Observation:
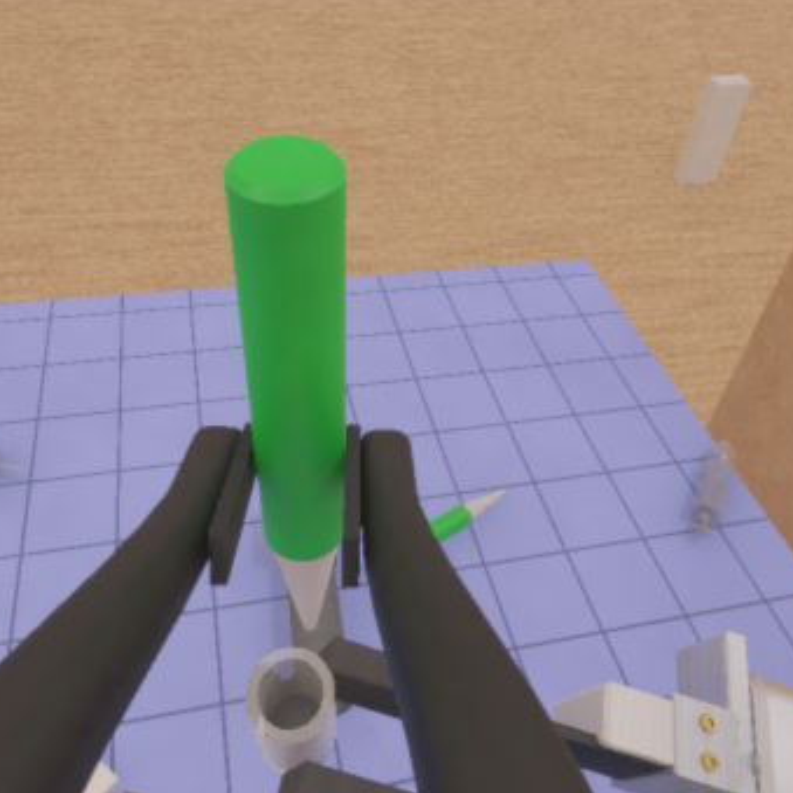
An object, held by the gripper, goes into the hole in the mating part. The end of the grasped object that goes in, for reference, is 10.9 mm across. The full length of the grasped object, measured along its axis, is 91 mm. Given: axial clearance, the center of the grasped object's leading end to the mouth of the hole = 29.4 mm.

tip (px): [310, 624]
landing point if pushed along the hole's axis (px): [314, 671]
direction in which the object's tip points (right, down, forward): [-0.03, 0.76, 0.65]
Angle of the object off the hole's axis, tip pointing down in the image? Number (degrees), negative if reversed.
10
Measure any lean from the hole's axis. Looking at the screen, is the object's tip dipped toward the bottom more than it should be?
Yes
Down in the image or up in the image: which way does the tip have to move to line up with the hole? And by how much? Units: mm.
4 mm down
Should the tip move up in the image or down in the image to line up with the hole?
down
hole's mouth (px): [290, 693]
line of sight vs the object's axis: 27°
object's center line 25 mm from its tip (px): [305, 541]
